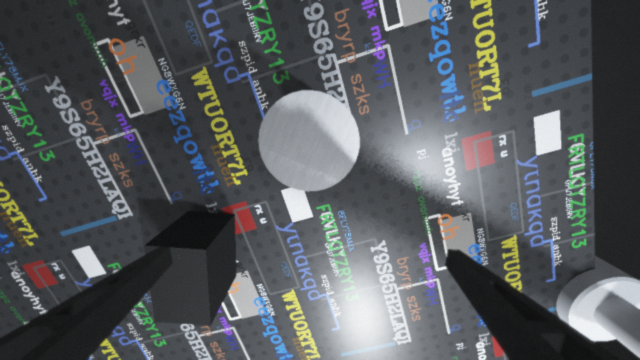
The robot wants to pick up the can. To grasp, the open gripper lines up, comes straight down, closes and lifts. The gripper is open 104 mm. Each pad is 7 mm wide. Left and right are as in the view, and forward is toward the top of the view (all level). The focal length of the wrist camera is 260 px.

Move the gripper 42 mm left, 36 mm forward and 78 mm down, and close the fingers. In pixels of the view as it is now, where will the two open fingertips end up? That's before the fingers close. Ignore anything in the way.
[166, 135] and [331, 135]

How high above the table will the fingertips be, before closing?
107 mm

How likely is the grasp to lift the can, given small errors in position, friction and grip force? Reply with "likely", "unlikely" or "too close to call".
unlikely

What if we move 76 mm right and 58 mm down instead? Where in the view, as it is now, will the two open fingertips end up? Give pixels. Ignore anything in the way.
[355, 201] and [534, 202]

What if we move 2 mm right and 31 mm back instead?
[188, 320] and [440, 324]

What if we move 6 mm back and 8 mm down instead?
[184, 256] and [435, 258]

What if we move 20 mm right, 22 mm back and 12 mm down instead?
[239, 283] and [473, 285]

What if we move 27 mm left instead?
[101, 254] and [373, 256]

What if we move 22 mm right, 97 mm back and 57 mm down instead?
[272, 331] and [422, 333]

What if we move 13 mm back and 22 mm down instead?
[201, 253] and [421, 255]

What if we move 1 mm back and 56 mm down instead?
[225, 203] and [403, 204]
